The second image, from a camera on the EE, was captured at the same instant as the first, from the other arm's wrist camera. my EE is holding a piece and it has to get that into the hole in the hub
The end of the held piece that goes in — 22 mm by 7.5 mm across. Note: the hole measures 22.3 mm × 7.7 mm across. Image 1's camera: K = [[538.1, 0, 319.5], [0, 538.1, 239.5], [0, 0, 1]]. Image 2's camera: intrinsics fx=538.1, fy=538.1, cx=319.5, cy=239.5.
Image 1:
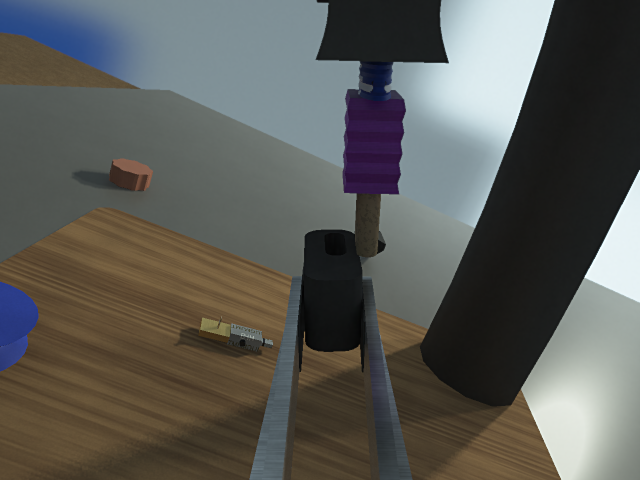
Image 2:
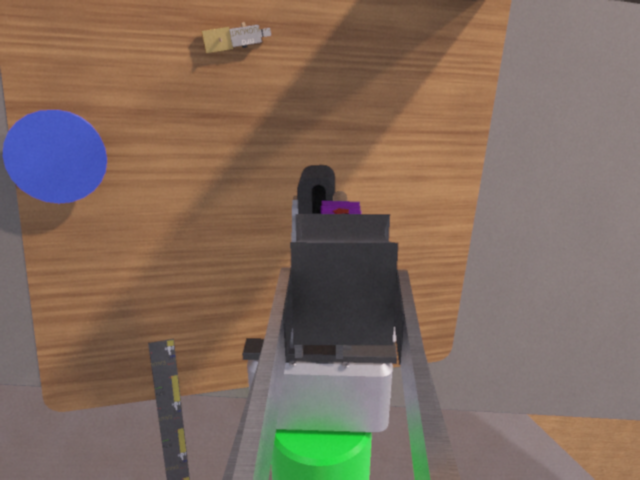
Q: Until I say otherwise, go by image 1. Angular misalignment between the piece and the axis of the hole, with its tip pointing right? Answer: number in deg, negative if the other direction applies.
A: -1.7
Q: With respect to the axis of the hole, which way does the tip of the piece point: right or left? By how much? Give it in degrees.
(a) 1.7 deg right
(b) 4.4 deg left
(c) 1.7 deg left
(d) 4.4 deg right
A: c
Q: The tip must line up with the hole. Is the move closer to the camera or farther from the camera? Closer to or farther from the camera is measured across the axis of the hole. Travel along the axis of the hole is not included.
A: Farther
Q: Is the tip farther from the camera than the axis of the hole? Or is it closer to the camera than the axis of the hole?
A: Closer
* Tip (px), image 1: (365, 245)
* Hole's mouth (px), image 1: (335, 243)
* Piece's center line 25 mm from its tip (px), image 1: (369, 180)
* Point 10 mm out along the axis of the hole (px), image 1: (335, 218)
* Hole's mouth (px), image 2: (319, 204)
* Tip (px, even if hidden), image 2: (340, 210)
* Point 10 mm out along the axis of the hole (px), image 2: (318, 211)
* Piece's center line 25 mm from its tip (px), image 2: (340, 227)
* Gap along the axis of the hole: 0 mm
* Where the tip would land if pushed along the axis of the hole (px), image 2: (340, 209)
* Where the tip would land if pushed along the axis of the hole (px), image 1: (365, 246)
